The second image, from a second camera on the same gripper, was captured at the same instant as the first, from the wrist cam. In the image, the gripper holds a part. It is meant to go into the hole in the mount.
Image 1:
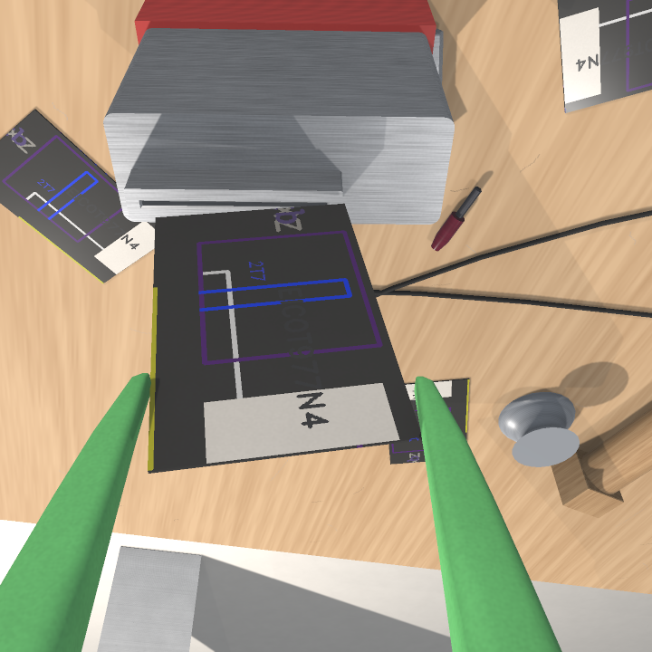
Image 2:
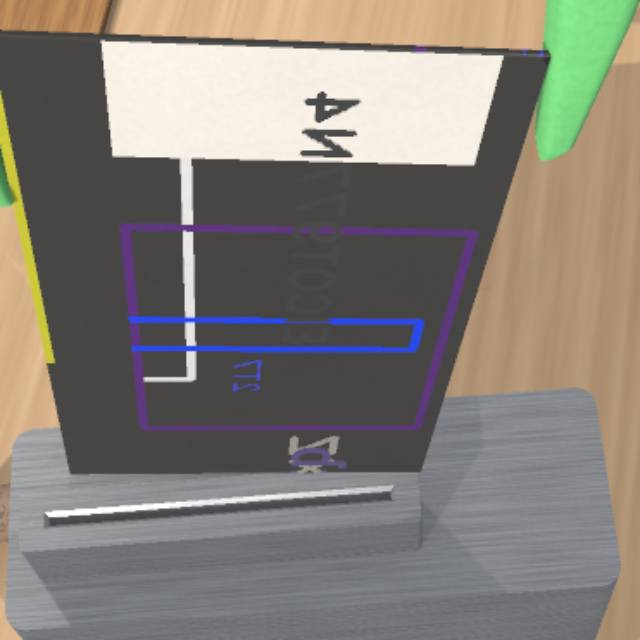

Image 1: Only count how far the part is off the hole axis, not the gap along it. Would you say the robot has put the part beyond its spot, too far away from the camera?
No
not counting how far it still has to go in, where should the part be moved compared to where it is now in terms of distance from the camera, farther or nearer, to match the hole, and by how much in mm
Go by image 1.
farther, 3.4 mm
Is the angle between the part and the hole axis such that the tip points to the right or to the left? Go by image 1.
Left
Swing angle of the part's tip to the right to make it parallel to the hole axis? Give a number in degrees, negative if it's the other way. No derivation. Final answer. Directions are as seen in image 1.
8
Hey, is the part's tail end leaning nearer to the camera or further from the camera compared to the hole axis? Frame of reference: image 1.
Nearer
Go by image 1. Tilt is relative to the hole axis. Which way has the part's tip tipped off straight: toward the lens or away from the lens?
Away from the lens, by 2°.
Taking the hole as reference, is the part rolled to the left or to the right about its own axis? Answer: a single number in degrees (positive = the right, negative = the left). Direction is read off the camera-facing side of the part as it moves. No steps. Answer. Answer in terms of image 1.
0
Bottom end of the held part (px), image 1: (251, 211)
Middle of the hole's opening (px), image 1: (234, 205)
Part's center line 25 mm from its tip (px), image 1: (259, 264)
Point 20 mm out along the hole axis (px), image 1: (228, 246)
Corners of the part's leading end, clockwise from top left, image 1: (160, 216), (339, 203), (339, 206), (160, 219)
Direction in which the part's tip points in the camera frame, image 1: [-0.16, -0.68, 0.72]
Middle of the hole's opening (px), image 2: (219, 506)
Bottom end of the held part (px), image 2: (248, 471)
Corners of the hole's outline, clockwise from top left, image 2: (53, 515), (385, 489), (386, 498), (53, 523)
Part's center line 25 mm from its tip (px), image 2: (253, 385)
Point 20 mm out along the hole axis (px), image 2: (199, 447)
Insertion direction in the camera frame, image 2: [0.03, 0.38, 0.92]
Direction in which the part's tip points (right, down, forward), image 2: [-0.12, 0.40, 0.91]
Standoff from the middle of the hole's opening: 6.6 mm
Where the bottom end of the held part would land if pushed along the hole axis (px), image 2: (253, 490)
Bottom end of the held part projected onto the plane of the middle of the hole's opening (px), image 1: (253, 198)
